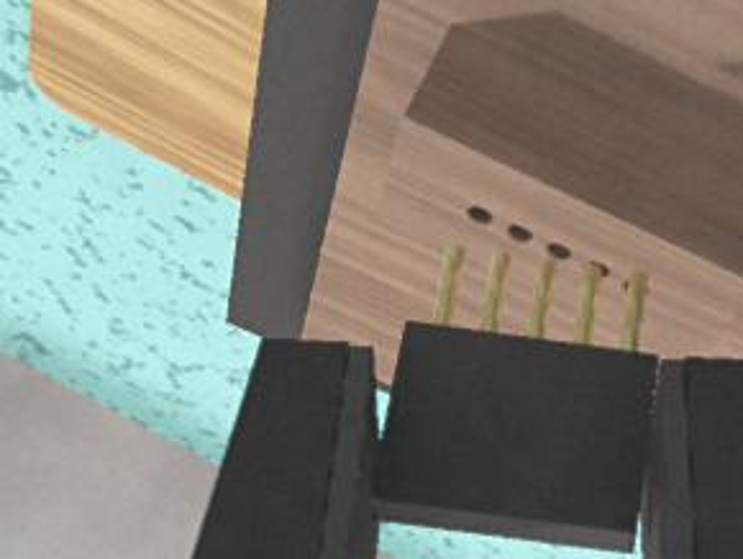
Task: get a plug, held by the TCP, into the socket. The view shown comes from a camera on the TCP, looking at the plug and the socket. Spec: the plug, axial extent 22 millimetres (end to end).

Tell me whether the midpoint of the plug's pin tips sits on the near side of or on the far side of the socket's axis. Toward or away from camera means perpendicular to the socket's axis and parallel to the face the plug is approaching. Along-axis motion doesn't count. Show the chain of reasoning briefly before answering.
Leading end at (547, 262), socket at (558, 253)
Gap along the axis ≈ 5.8 mm
Pushed straight in, it lands at (572, 204)
Its miss has a component of 49.8 px to the near side
Scale that way ≈ 6.89 px/mm
Offset = 49.8 / 6.89 = 7.2 mm
Answer: near side

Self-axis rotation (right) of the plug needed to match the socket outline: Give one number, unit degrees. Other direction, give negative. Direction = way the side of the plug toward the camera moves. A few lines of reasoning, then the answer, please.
Across its leading end, its midline runs from (447, 248) to (647, 276)
Matched to the socket, that would run from (449, 236) to (643, 288)
So it's rolled about 13° left
Answer: 13

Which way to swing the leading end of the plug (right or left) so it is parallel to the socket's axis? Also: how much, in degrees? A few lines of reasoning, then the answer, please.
Leading end at (547, 262)
20 mm back along its center line: (507, 502)
If it were straight, that would be at (449, 486)
The difference has a component of 59.3 px right
At about 14.36 px/mm, that's 59.3 / 14.36 = 4.1 mm
Its rear end leans asin(4.1 / 20) = 12° that way, so its leading end points left
Answer: right, 12°

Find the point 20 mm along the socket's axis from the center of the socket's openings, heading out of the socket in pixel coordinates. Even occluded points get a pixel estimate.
(469, 458)

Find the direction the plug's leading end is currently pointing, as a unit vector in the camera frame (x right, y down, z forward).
[0.10, -0.89, 0.45]

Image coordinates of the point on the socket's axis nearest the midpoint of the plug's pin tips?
(534, 309)
